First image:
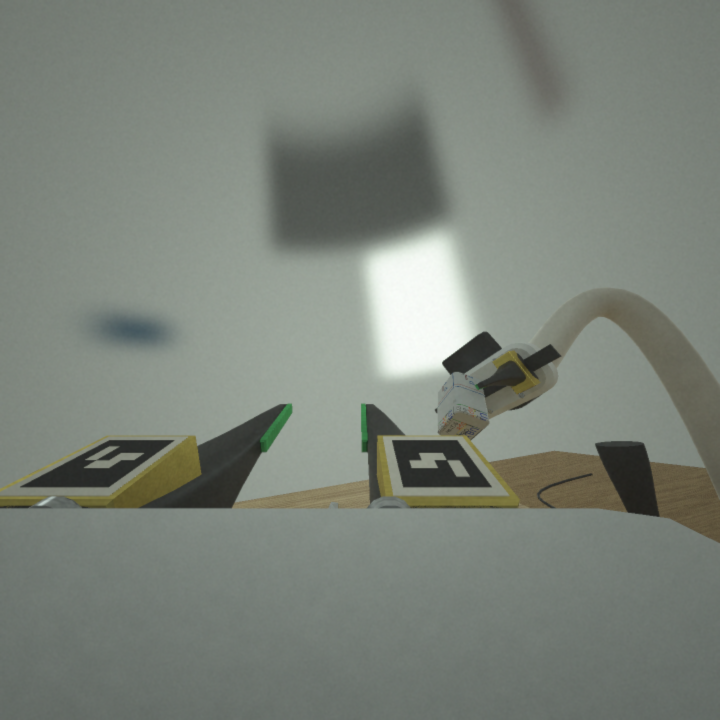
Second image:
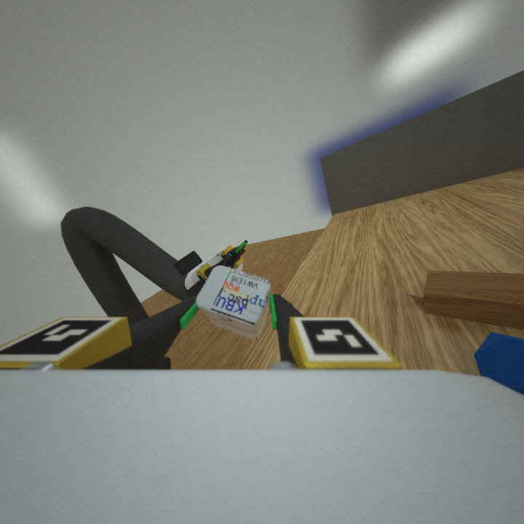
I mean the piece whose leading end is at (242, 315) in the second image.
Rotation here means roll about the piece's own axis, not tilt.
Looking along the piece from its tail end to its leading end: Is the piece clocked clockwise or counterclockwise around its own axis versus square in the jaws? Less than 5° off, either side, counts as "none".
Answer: Clockwise

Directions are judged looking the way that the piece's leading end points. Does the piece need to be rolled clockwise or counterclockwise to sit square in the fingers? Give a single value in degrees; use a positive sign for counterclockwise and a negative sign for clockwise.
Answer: 19

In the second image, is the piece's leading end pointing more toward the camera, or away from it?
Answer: Away

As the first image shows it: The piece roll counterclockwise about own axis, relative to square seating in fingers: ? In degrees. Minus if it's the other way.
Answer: 19
